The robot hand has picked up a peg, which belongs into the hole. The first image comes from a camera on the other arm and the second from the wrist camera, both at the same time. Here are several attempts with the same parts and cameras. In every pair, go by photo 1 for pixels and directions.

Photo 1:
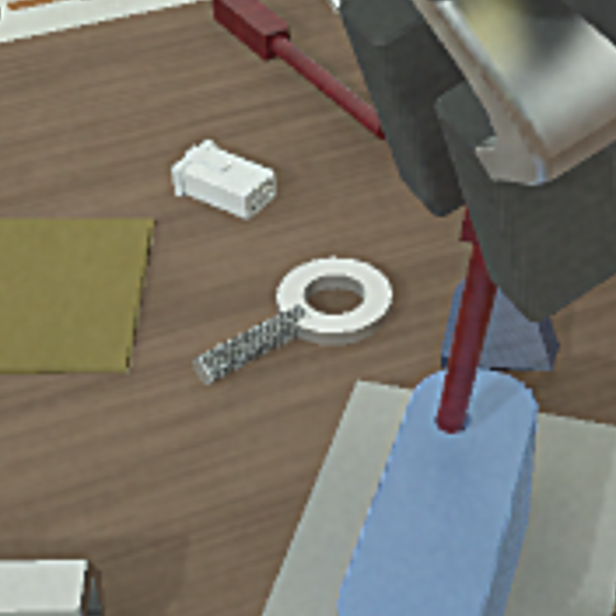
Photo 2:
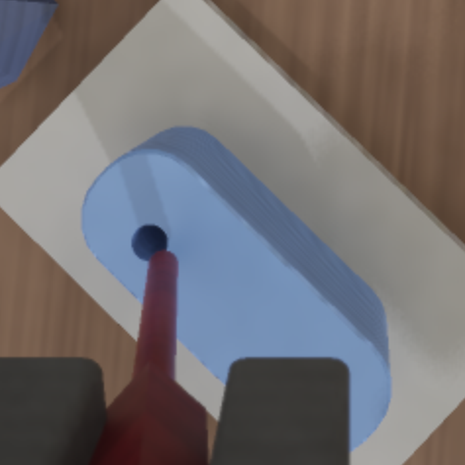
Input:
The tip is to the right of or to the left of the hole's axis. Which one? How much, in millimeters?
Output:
Left, 0.4 mm

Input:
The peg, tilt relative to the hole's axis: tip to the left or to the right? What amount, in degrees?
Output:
Left, 6 deg

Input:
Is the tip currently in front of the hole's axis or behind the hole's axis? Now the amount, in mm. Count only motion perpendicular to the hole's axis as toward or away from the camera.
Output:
In front, 3.9 mm

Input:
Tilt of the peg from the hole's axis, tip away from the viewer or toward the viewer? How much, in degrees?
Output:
Away, 11 deg
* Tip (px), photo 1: (450, 421)
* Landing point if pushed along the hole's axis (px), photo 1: (449, 437)

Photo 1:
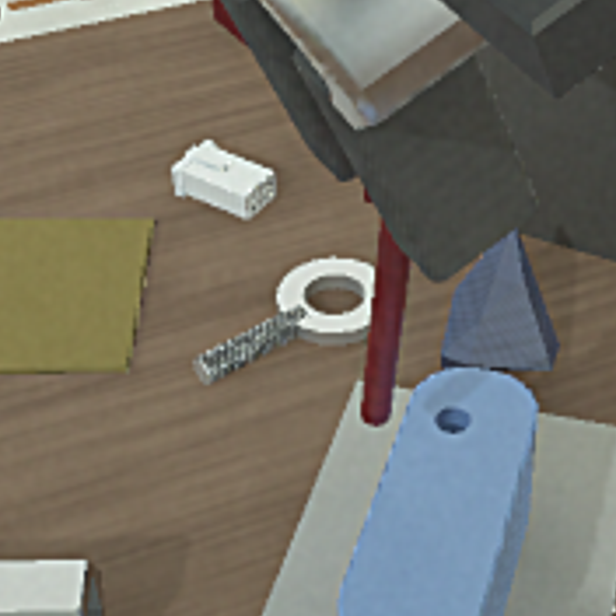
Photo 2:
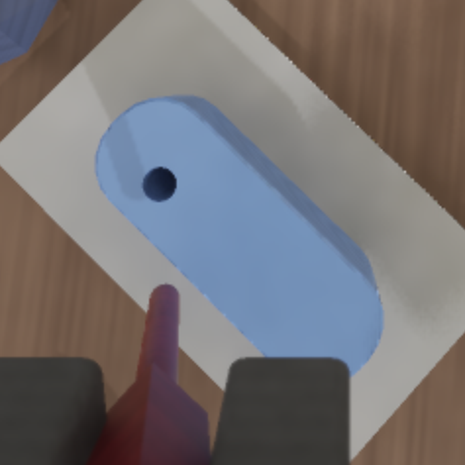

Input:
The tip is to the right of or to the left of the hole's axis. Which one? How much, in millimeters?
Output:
Left, 11.8 mm

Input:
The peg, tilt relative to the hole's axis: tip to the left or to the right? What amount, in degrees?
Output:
Left, 5 deg

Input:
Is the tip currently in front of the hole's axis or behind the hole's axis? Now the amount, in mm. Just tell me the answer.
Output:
In front, 10.9 mm

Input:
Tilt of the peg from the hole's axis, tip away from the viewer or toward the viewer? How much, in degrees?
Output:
Away, 8 deg
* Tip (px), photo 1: (375, 414)
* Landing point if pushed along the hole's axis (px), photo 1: (377, 470)

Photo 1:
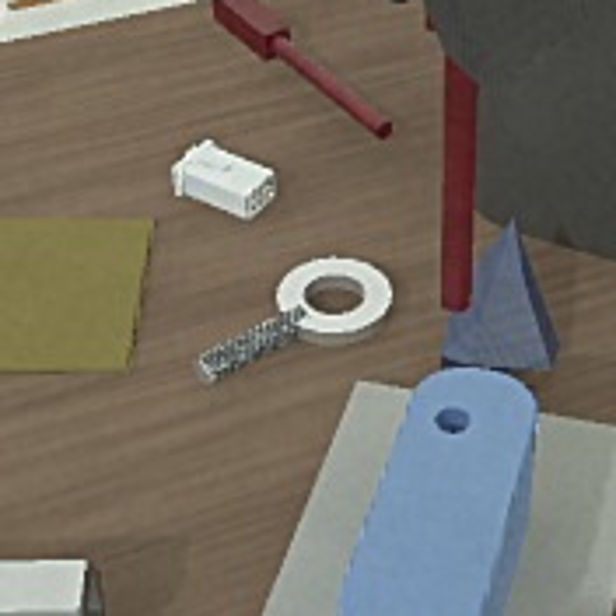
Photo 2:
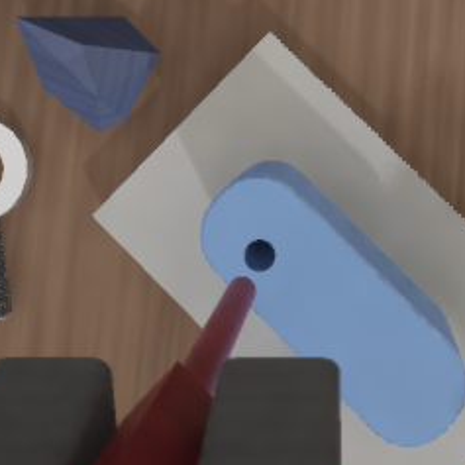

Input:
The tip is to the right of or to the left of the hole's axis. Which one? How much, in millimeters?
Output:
0.0 mm

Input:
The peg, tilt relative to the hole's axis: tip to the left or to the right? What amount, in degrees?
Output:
0 deg

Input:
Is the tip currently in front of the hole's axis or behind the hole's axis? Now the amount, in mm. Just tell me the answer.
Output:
0.0 mm

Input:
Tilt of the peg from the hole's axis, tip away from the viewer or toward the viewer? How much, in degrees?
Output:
0 deg
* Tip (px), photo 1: (455, 302)
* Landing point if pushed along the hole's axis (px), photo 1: (452, 420)

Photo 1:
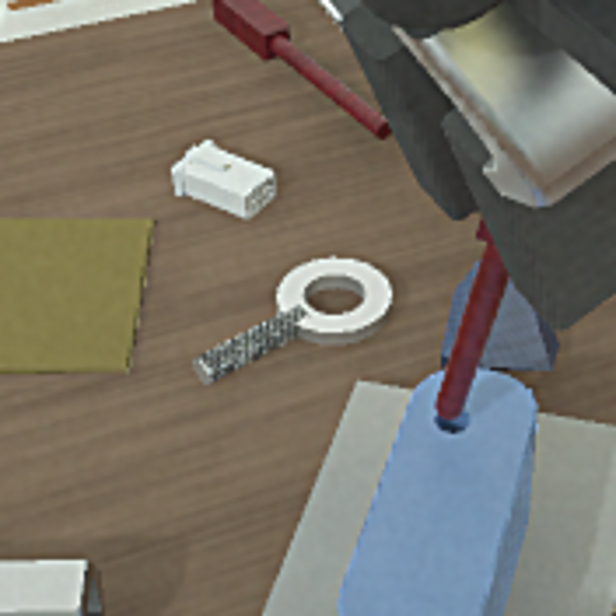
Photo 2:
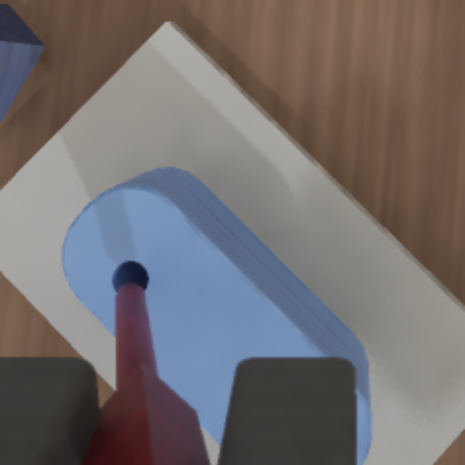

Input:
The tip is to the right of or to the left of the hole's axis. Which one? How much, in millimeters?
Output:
Left, 0.6 mm

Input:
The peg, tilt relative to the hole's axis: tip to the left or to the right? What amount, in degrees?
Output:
Left, 9 deg

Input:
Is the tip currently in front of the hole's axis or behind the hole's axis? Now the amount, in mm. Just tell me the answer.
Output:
In front, 2.0 mm

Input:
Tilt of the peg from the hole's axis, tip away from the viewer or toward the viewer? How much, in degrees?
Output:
Away, 14 deg
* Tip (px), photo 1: (449, 406)
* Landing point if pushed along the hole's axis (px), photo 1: (448, 429)

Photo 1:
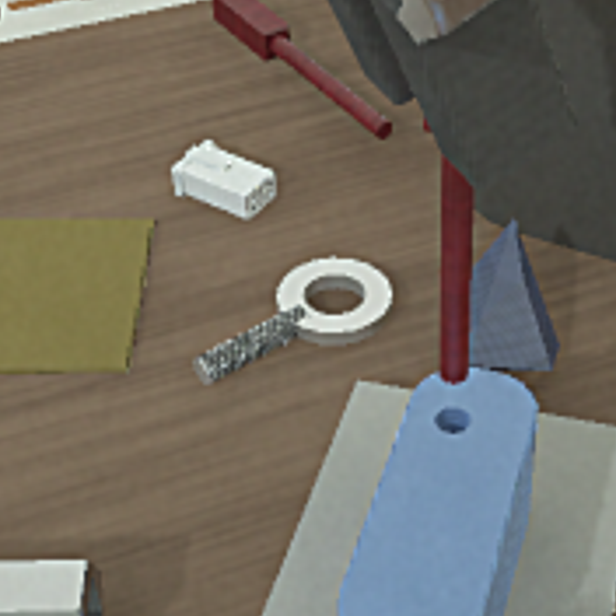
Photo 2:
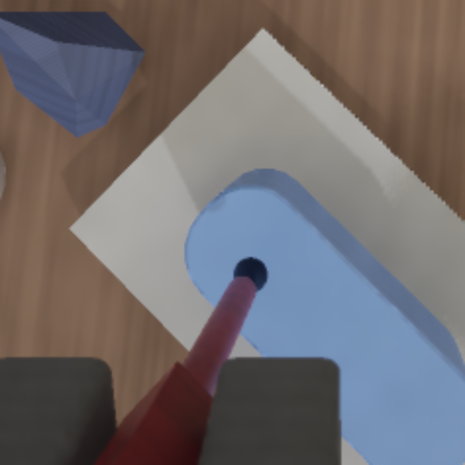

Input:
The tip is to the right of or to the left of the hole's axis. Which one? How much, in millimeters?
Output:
Left, 0.1 mm

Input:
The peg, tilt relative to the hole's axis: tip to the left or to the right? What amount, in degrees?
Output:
0 deg

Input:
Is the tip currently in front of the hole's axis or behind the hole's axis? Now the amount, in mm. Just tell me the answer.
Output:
Behind, 0.1 mm

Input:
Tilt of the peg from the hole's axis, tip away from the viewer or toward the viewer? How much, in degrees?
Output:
0 deg
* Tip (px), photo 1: (453, 373)
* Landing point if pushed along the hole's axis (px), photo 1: (452, 419)
